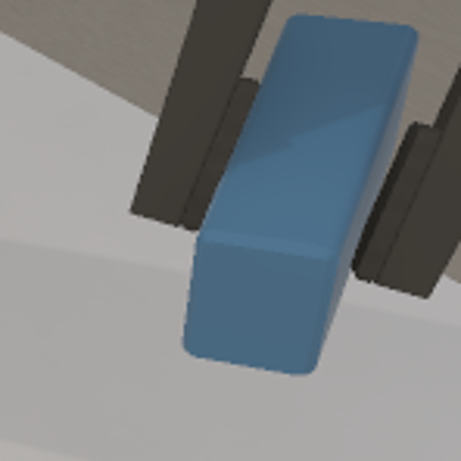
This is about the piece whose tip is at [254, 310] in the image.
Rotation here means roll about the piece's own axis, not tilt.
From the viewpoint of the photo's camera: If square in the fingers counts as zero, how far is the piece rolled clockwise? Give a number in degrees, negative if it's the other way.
-10.5
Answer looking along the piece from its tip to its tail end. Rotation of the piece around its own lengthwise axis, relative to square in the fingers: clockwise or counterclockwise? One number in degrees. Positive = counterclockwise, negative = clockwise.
10.5
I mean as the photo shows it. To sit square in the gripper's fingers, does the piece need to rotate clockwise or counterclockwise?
clockwise
